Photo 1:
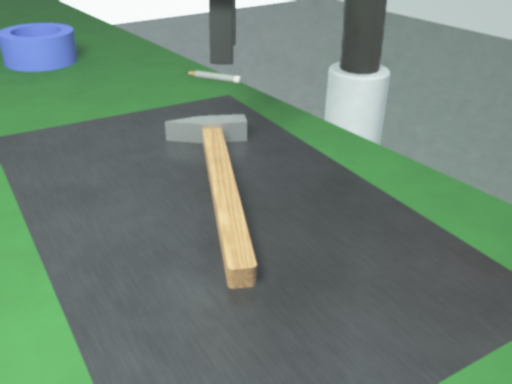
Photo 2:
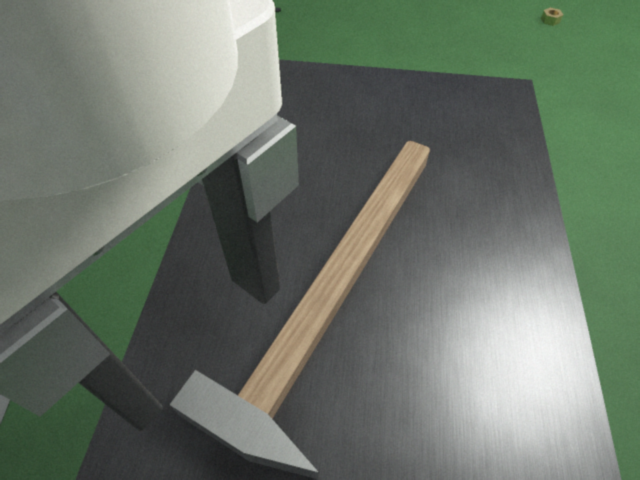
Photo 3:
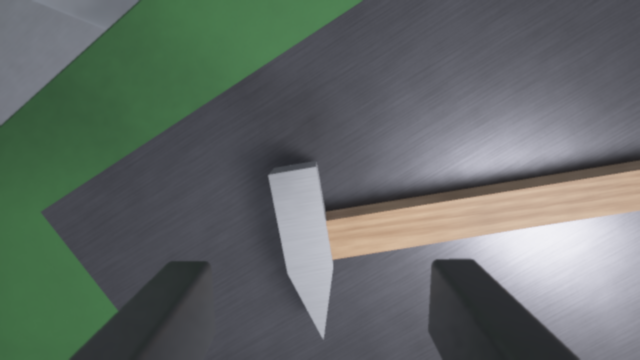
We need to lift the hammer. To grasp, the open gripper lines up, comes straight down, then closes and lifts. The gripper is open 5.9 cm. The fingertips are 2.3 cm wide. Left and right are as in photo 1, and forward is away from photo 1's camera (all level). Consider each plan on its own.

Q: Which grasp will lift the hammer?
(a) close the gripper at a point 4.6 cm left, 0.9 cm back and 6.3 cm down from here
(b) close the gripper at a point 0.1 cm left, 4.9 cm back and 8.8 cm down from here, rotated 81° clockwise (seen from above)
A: (b)

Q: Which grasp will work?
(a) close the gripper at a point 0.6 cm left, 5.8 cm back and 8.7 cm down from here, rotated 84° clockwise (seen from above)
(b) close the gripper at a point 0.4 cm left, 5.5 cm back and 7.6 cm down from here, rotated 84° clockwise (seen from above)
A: (a)

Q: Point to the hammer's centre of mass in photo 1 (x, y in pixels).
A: (215, 137)

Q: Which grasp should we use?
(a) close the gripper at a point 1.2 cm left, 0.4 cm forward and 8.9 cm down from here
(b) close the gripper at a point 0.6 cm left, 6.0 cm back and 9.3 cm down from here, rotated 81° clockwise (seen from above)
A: (b)

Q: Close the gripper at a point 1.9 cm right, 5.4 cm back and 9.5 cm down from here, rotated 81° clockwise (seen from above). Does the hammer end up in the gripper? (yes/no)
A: no

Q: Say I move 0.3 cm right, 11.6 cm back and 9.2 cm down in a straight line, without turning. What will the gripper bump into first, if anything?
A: The hammer
